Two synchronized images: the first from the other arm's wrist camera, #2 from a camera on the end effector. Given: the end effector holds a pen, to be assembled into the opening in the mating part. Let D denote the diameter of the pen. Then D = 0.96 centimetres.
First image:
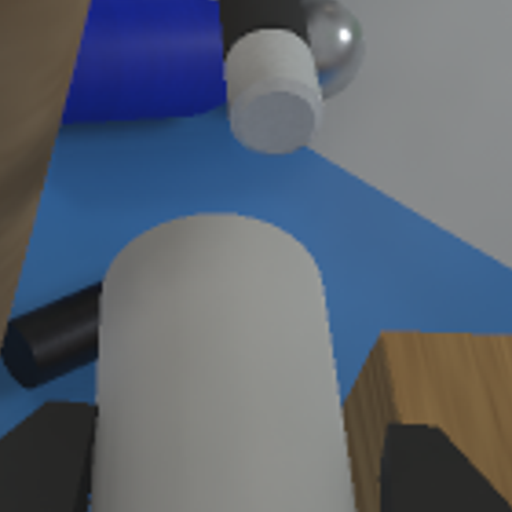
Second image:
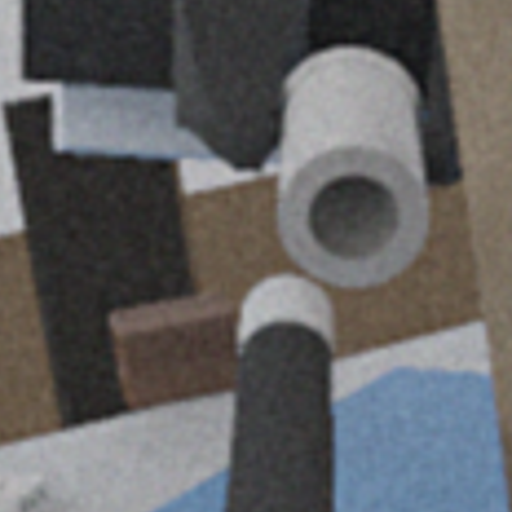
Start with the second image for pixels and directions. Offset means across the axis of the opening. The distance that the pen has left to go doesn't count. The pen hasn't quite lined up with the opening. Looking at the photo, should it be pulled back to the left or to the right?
It should be pulled back to the right.
